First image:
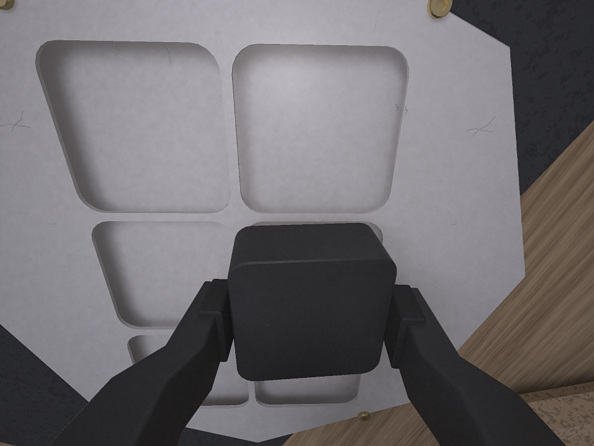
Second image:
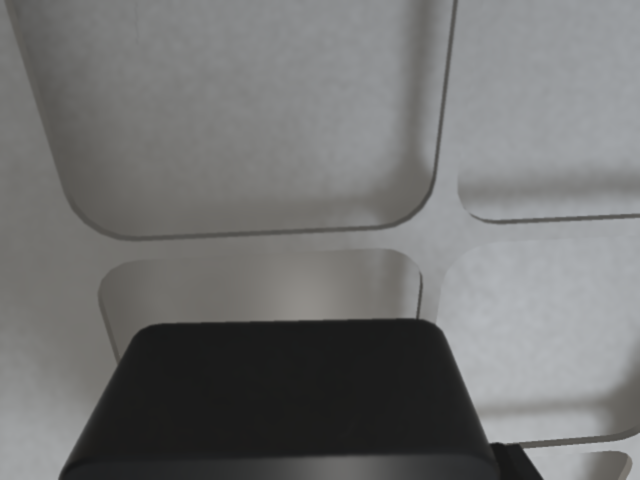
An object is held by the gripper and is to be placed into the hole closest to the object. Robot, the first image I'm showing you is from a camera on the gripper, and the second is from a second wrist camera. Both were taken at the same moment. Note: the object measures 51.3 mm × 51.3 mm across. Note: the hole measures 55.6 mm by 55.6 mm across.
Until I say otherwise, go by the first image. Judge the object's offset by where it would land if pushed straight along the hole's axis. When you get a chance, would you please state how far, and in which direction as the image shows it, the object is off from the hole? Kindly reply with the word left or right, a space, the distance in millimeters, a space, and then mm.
left 3 mm
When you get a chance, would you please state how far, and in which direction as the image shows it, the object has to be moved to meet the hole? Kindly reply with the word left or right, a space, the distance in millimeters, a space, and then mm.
right 3 mm
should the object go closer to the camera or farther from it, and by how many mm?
farther from the camera, 6 mm
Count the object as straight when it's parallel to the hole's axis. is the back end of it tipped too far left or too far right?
right
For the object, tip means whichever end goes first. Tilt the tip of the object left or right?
Right
